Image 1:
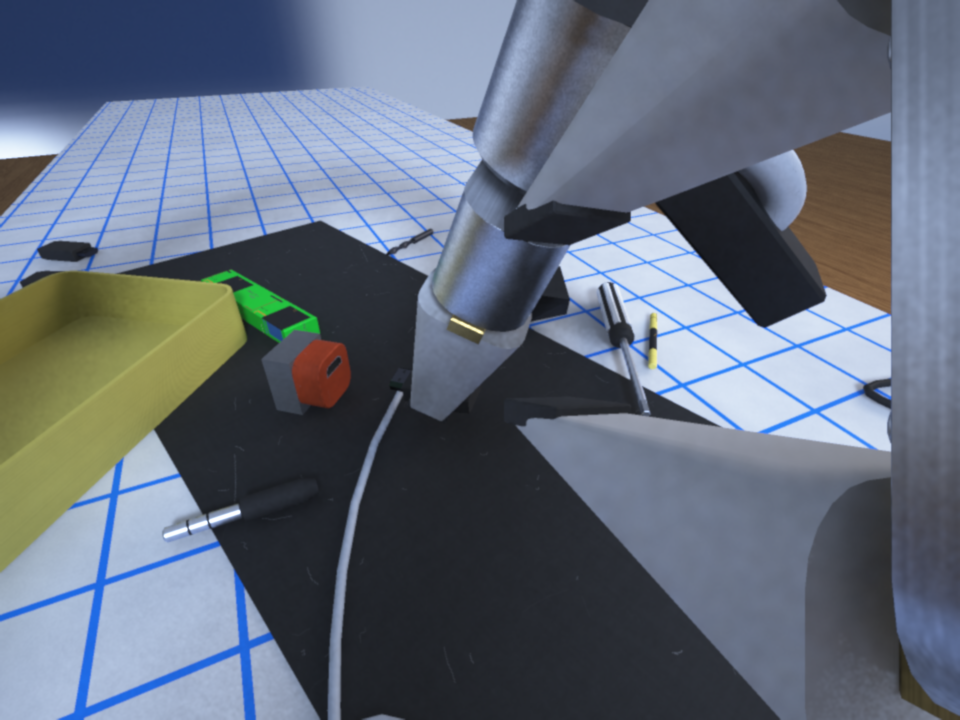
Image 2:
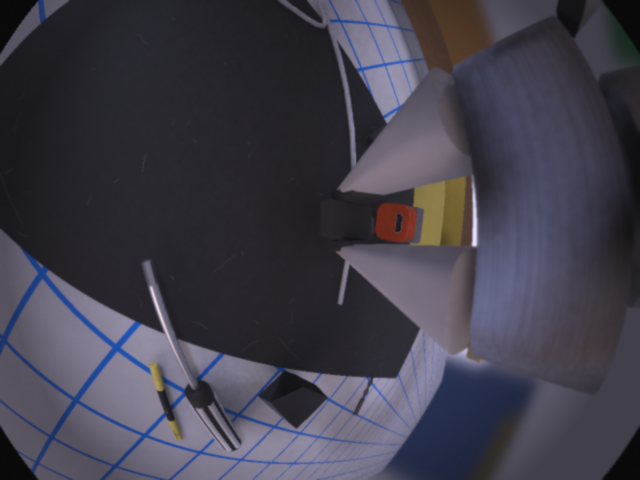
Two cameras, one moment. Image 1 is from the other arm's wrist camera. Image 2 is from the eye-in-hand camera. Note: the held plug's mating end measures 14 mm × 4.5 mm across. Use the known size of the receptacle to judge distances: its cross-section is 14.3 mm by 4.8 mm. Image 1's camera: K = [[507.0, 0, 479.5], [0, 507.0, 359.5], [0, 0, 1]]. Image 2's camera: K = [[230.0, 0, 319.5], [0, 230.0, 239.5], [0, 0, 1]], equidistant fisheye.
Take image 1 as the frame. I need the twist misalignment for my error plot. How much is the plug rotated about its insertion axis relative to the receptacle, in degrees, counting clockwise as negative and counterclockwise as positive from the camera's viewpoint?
9°
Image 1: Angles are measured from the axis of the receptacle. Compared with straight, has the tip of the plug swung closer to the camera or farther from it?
farther
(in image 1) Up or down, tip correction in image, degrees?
Down 2°
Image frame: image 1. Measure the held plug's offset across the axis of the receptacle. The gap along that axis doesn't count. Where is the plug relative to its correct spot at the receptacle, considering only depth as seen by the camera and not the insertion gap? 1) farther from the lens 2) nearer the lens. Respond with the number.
1
